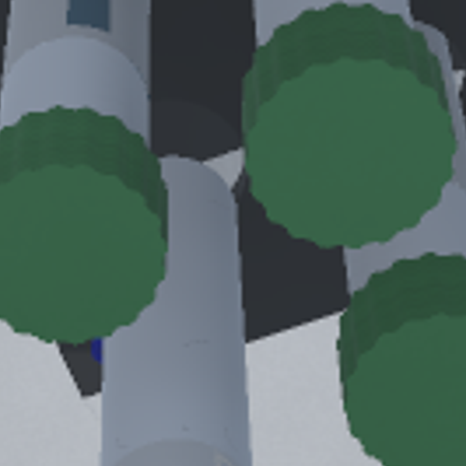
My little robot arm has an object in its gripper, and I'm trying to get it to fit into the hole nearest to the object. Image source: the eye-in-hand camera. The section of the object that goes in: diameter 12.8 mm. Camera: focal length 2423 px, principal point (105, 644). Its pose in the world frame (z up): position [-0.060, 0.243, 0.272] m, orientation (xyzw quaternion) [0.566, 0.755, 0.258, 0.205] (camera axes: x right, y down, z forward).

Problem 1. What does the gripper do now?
It's lined up and straight, so push it straight in.
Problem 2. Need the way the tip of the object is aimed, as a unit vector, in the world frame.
[0.00, -0.01, -1.00]
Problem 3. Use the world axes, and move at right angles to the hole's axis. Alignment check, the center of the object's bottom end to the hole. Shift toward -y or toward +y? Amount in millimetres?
0.0 mm
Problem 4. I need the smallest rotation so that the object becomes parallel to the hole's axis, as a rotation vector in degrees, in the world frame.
[0, 0, 0]
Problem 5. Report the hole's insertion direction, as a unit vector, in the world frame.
[0.00, 0.00, -1.00]
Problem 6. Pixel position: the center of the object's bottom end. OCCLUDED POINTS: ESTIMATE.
(171, 210)
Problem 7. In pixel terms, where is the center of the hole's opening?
(170, 170)
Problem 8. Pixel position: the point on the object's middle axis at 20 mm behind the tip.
(173, 315)
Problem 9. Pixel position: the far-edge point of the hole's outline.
(171, 237)
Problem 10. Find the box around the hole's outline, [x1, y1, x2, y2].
[95, 100, 246, 237]
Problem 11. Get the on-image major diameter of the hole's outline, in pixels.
152
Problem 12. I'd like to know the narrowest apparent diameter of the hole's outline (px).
136
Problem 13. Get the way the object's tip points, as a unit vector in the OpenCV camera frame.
[0.01, -0.62, 0.78]
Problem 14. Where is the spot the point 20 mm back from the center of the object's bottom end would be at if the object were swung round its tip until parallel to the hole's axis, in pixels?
(172, 315)
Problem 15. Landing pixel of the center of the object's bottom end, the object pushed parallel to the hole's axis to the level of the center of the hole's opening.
(171, 168)
